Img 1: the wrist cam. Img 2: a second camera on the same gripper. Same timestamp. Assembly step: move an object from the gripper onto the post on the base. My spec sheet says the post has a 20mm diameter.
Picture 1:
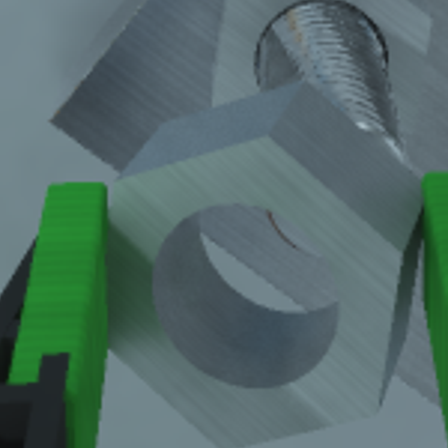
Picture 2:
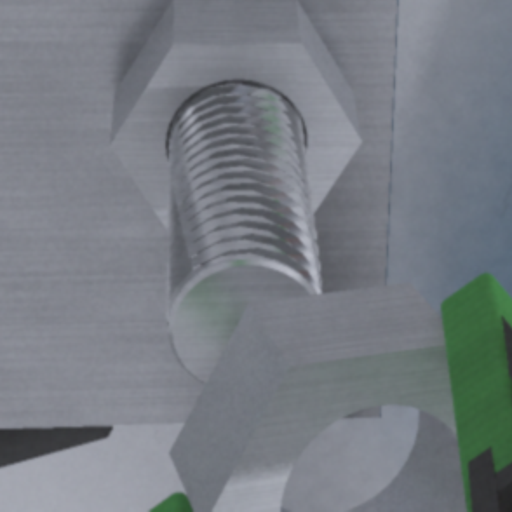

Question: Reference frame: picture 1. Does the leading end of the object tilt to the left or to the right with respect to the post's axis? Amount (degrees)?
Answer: right, 16°
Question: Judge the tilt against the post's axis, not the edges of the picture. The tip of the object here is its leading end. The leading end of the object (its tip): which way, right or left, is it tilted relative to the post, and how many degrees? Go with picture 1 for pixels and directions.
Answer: Right, 16°
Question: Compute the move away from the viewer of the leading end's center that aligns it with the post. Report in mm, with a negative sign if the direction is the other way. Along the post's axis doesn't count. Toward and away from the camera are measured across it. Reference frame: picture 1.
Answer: 5.4
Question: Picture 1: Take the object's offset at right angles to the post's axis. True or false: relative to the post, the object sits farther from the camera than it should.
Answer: False
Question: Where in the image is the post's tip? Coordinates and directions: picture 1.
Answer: (337, 191)
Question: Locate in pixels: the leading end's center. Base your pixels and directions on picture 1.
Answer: (284, 227)
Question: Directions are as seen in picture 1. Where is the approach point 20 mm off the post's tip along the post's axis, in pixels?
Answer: (346, 263)
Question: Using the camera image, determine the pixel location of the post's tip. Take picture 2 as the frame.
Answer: (247, 329)
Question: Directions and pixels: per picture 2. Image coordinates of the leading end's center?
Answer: (330, 427)
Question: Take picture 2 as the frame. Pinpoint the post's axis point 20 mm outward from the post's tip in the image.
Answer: (252, 432)
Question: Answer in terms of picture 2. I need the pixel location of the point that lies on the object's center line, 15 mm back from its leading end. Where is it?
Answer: (371, 491)
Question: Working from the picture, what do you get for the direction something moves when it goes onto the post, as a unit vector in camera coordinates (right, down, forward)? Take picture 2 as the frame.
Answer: [-0.09, -0.32, 0.94]
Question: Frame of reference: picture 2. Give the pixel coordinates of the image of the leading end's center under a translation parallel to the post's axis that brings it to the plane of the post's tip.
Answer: (318, 322)
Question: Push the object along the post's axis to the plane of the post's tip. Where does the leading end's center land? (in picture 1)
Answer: (280, 156)
